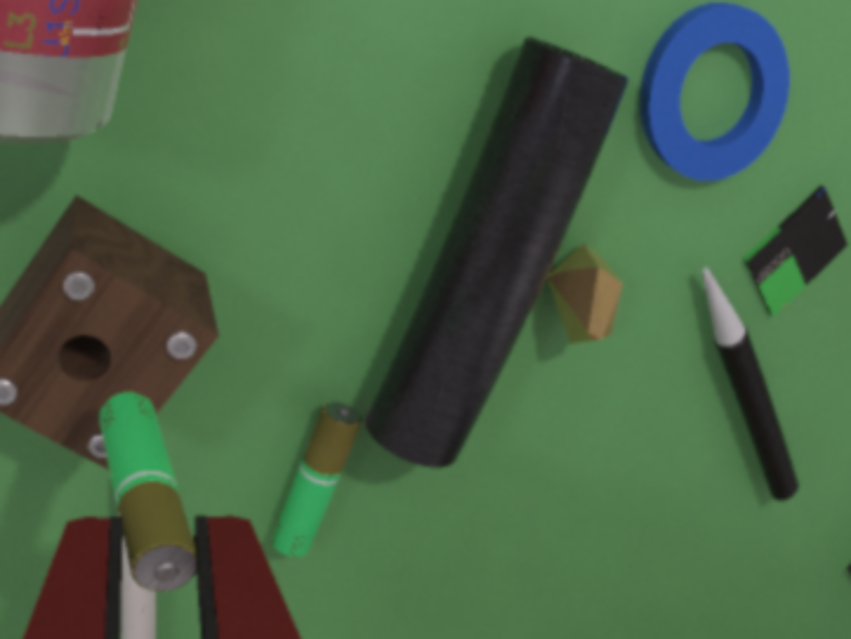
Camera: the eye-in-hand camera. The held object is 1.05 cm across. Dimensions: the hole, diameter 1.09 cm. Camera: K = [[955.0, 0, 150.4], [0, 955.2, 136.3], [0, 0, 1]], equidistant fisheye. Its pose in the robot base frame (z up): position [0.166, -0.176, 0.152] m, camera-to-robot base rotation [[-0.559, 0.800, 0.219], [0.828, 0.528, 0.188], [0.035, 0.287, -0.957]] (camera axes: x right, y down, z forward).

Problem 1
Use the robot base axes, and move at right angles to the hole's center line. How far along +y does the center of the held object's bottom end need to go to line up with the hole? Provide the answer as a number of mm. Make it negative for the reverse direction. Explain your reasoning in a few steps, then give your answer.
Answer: Move right ≈ -8.4 mm, along [-0.53, 0.85, 0.00]
Move to the far side ≈ -2.9 mm, along [0.85, 0.53, 0.00]
y: -8.4 × 0.85 + -2.9 × 0.53 = -8.7 mm
Answer: -8.7

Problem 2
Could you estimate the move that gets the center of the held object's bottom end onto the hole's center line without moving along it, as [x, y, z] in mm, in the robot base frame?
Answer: [2.0, -8.7, 0.0]

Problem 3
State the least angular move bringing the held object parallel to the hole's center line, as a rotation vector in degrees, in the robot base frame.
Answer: [6, 4, 0]

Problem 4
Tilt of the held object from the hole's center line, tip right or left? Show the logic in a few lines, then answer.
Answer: Tip at (126, 414)
30 mm back along its center line: (151, 512)
If it were straight, that would be at (129, 513)
The difference has a component of 22.0 px right
At about 6.14 px/mm, that's 22.0 / 6.14 = 3.6 mm
Its rear end leans asin(3.6 / 30) = 7° that way, so its tip points left
Answer: Left

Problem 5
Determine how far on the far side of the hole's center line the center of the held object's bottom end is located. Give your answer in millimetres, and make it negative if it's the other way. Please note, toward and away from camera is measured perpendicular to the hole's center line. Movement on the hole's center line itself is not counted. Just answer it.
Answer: 2.9

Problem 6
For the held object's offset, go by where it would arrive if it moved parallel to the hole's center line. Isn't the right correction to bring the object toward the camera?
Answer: Yes
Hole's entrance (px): (84, 358)
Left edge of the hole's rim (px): (57, 357)
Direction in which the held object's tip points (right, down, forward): [-0.15, -0.29, 0.95]
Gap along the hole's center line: 16.2 mm
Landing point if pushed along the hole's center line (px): (125, 371)
